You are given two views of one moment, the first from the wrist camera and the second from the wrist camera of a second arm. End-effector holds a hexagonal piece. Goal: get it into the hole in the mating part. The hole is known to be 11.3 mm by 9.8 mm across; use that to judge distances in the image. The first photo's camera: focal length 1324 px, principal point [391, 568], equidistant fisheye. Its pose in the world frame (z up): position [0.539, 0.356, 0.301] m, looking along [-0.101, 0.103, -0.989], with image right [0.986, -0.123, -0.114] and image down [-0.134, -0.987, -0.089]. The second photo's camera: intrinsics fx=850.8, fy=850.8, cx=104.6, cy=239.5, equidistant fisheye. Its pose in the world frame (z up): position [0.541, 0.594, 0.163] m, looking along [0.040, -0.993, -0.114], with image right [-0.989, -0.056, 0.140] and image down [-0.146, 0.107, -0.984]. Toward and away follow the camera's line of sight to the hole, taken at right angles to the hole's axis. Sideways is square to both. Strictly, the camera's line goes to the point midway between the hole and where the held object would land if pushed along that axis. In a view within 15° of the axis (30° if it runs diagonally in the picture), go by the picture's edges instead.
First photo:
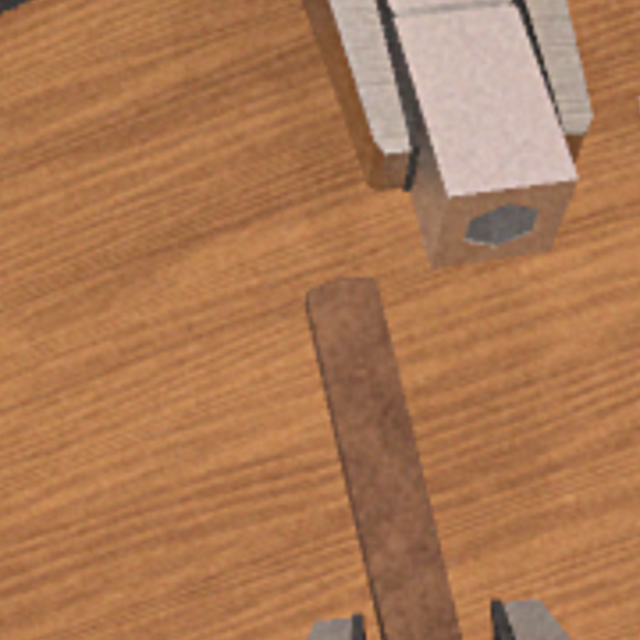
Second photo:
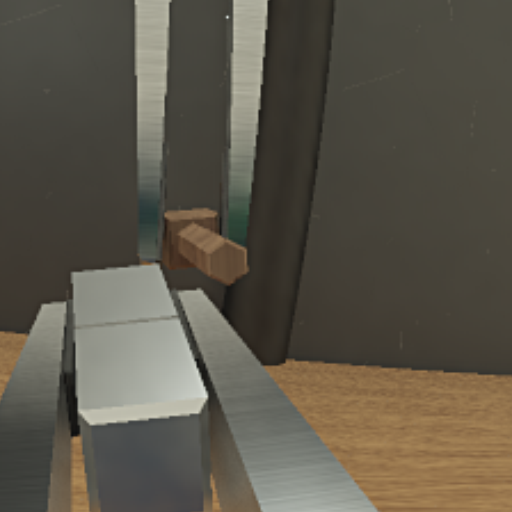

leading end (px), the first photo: [339, 288]
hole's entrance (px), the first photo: [502, 225]
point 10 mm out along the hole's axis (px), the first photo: [521, 288]
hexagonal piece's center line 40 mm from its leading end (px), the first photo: [411, 595]
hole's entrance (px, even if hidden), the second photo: [119, 312]
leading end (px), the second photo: [227, 262]
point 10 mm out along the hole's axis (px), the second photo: [116, 296]
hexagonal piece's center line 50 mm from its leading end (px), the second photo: [193, 240]
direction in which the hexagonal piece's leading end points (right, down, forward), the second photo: [0.05, 0.10, -0.99]
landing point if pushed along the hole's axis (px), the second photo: [235, 274]
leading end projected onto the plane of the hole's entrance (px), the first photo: [325, 231]

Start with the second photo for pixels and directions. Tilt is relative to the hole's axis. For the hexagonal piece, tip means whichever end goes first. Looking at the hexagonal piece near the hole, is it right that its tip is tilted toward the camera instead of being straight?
Yes

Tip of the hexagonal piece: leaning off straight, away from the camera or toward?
Toward

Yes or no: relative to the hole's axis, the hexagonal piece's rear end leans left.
yes

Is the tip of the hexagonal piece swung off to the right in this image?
Yes.

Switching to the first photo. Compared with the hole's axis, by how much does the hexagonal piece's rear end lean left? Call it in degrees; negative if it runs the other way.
1
